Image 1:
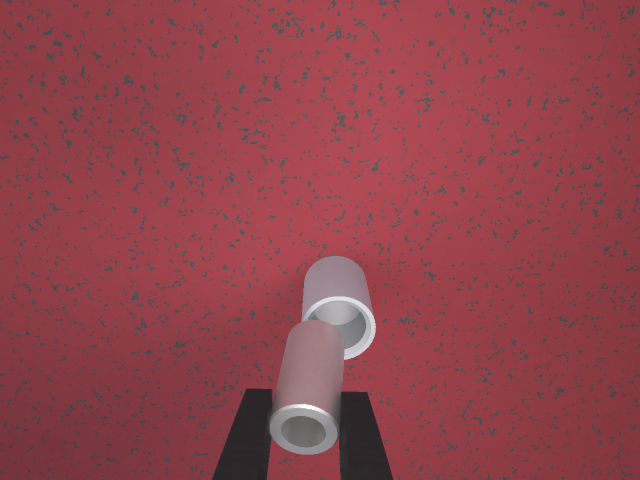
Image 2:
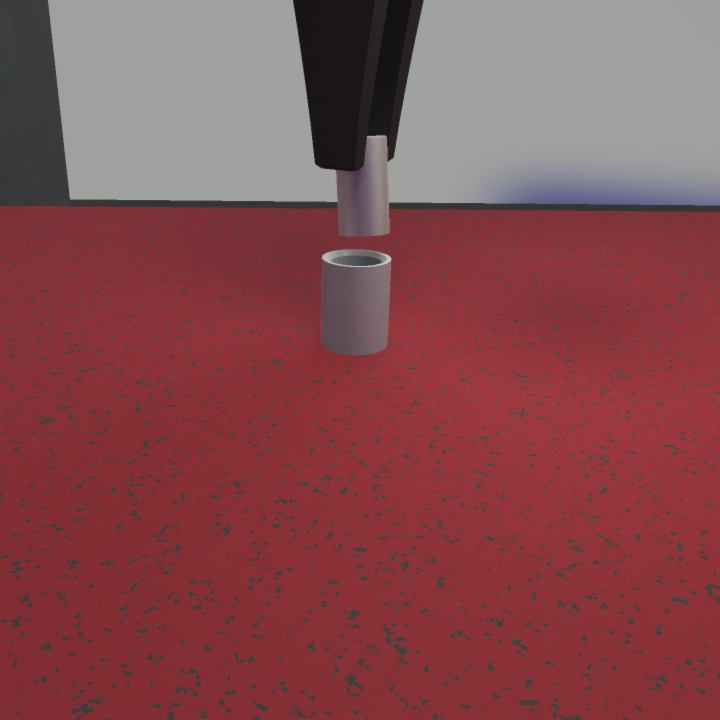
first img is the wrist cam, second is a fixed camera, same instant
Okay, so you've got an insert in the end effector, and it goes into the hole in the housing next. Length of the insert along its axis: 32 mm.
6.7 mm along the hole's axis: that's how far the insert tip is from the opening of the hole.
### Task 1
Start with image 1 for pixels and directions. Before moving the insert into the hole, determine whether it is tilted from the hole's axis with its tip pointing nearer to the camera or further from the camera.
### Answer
nearer
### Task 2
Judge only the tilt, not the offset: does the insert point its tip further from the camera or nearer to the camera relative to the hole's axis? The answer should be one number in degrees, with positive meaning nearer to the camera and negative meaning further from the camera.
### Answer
+6
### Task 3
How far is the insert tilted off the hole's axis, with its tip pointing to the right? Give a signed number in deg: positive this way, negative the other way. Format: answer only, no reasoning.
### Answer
+5
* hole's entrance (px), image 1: [338, 329]
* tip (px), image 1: [316, 342]
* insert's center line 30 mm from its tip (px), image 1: [304, 425]
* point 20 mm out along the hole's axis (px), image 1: [341, 369]
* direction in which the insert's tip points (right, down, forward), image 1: [0.09, -0.47, 0.88]
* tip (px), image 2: [364, 233]
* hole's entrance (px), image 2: [356, 257]
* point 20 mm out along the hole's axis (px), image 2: [358, 198]
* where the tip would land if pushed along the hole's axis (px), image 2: [363, 253]
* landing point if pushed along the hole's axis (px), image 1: [316, 330]
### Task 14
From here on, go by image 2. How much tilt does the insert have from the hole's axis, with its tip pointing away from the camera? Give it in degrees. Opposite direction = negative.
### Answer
-7
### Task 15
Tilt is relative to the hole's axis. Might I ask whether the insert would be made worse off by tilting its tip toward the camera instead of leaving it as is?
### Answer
Yes
